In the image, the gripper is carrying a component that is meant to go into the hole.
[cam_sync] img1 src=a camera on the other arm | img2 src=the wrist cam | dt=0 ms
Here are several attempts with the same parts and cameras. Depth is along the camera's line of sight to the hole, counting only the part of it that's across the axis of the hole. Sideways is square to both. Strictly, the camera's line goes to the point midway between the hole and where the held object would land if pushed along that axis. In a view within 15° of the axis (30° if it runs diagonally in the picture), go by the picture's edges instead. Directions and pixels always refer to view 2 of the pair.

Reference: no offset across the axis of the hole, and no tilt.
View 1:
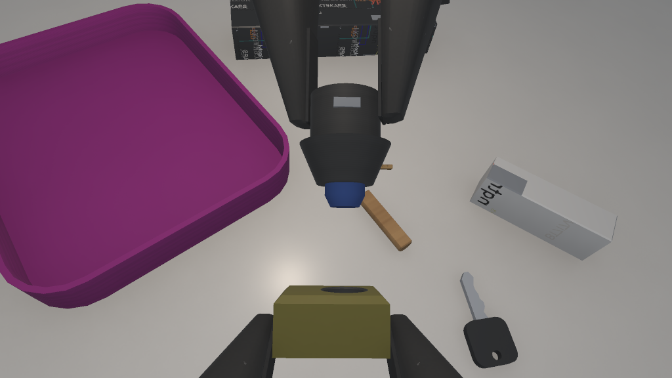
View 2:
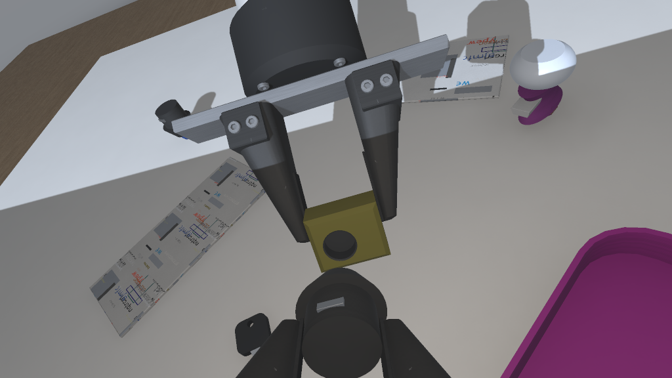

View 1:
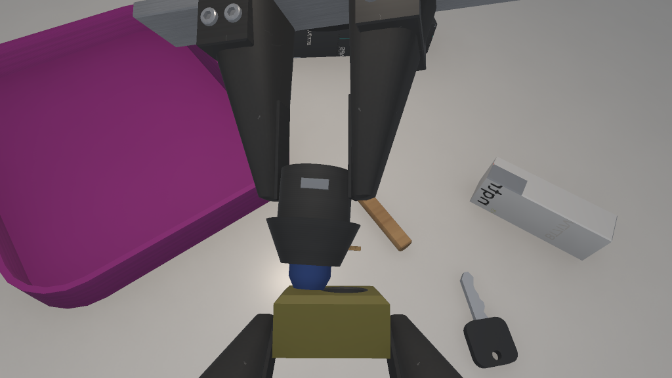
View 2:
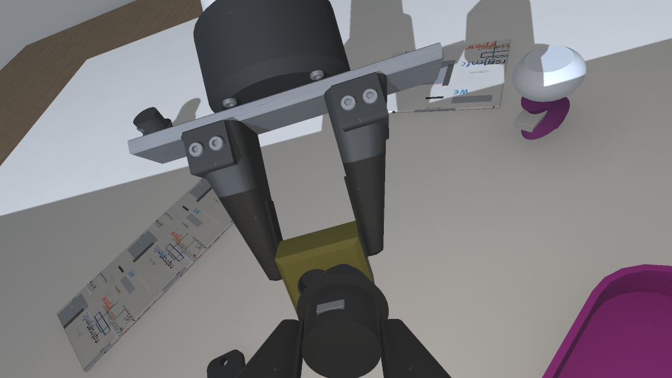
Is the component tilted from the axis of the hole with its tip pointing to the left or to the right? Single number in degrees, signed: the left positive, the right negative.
-2

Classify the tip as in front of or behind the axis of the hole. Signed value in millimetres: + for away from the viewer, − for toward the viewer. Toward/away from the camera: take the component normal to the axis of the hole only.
-5.6

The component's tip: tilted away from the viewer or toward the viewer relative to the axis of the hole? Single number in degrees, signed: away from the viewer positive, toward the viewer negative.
-4

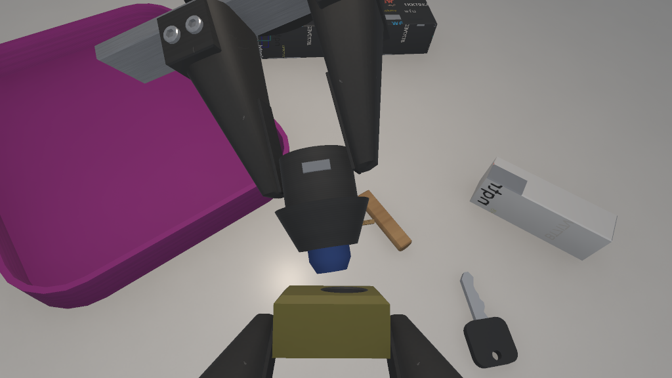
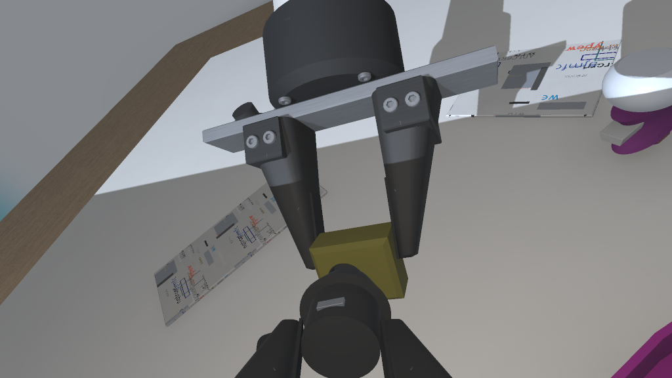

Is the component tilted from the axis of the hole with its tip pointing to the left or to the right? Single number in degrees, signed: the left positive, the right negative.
9

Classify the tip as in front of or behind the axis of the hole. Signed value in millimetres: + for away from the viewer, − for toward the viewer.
-5.1

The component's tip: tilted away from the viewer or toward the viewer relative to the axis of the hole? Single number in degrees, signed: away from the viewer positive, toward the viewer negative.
3
